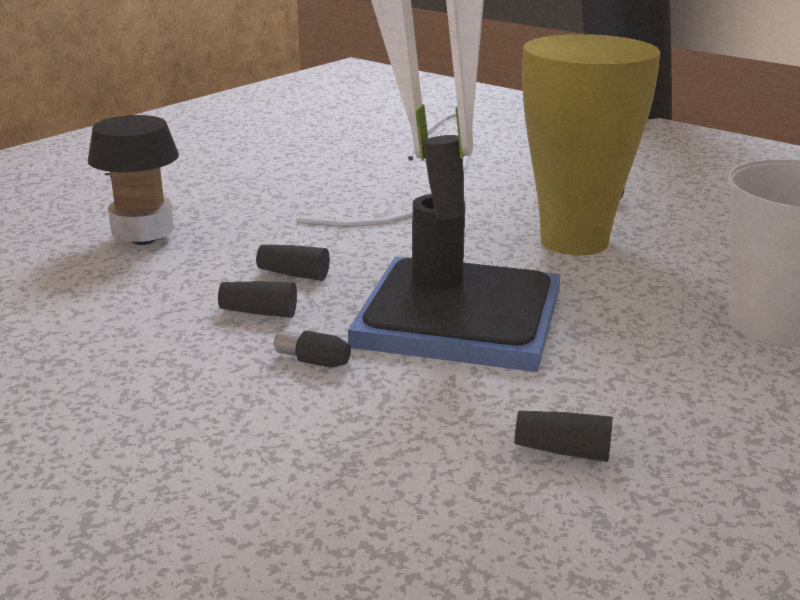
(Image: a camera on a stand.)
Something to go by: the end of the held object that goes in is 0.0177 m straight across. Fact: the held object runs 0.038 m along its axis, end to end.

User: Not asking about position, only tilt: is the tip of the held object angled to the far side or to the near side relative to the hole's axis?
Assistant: near side
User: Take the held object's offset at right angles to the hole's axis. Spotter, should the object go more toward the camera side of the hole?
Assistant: No
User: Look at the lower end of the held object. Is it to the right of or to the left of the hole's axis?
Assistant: right
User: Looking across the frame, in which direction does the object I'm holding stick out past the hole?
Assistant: To the right.
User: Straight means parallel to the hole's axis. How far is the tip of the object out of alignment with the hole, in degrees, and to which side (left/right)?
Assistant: 7 degrees, right
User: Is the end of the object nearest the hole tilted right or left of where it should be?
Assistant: right
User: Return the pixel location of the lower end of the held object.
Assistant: x=450, y=214
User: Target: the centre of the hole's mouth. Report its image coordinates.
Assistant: x=438, y=203
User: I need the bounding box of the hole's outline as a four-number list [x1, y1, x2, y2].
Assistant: [421, 196, 456, 209]
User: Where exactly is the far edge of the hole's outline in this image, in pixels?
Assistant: x=439, y=196
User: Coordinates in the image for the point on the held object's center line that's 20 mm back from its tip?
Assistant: x=446, y=176
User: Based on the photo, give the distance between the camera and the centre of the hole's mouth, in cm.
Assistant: 51.4 cm
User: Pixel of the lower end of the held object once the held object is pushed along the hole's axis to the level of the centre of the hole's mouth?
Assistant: x=450, y=217
